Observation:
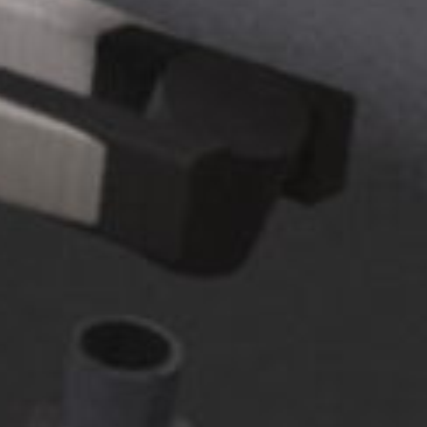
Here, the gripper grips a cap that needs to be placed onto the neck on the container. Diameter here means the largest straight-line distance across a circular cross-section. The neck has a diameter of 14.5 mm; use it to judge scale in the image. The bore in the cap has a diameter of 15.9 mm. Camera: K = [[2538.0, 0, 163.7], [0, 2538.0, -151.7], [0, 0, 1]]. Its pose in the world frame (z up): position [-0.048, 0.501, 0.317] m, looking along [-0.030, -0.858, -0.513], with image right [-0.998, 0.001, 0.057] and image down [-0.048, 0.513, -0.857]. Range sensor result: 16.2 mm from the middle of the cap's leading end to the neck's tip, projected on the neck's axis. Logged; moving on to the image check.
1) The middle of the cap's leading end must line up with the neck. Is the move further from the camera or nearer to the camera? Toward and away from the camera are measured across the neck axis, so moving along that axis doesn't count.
Nearer
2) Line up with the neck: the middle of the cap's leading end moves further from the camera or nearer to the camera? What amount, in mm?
3.3 mm nearer
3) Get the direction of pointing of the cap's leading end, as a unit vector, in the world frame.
[0.26, -0.04, -0.96]
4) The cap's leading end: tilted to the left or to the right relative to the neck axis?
Left
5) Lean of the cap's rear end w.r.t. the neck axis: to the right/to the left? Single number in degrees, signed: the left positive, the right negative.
-12
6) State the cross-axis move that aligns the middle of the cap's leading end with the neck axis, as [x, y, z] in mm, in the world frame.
[4.8, 2.8, 0.9]
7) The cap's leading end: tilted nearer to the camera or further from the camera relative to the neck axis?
Further
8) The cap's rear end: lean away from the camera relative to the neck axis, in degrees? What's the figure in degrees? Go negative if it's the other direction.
-12
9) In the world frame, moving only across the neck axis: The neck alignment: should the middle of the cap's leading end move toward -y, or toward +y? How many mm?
2.8 mm +y
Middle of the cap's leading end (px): (181, 224)
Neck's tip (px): (125, 344)
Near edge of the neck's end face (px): (120, 375)
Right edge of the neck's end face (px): (182, 353)
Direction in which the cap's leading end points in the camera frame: [-0.32, 0.79, 0.52]
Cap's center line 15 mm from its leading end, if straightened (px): (197, 116)
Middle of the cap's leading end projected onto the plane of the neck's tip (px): (163, 336)
